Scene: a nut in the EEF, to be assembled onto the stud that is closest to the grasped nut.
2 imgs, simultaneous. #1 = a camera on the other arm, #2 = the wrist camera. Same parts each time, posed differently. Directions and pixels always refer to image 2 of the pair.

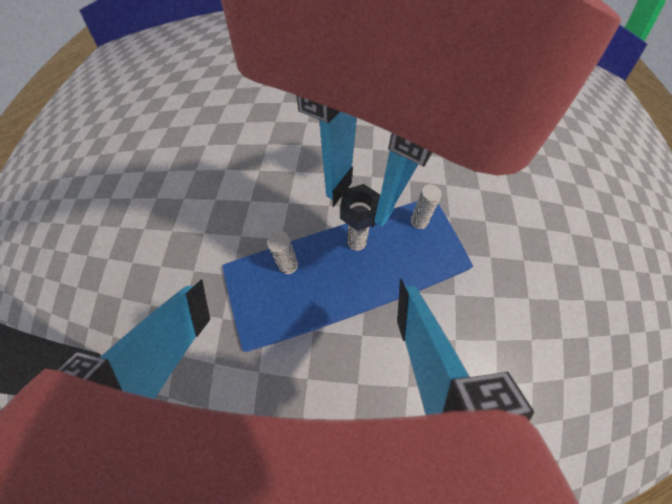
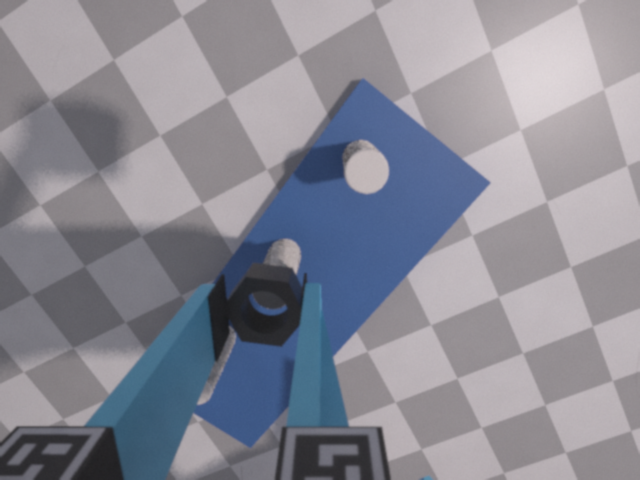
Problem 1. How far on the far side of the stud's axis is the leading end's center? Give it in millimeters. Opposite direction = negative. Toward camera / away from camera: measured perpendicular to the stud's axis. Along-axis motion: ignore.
0.1
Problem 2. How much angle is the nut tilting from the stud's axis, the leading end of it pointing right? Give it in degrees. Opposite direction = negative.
0
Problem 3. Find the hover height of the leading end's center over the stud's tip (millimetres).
2.5

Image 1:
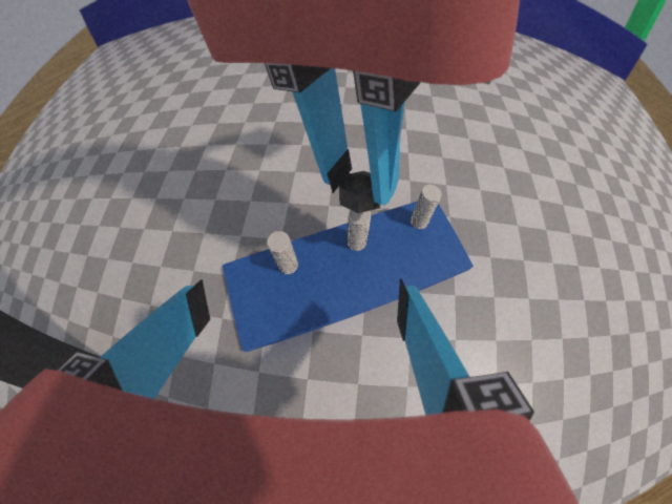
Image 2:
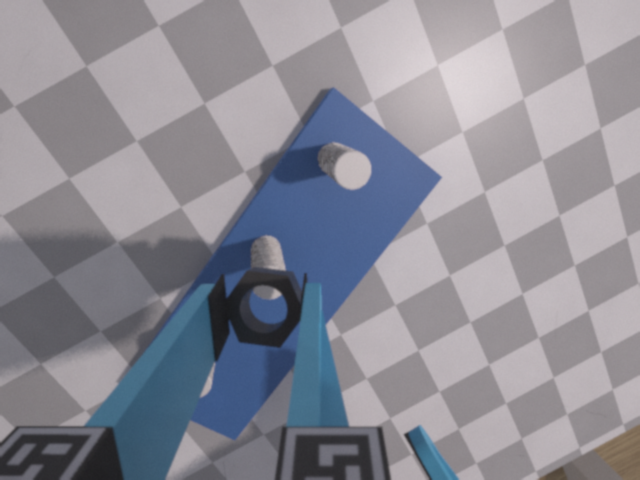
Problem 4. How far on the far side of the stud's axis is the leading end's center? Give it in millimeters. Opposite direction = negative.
0.0
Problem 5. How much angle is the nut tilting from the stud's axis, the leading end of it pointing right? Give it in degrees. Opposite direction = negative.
12
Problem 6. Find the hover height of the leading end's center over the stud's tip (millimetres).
17.6
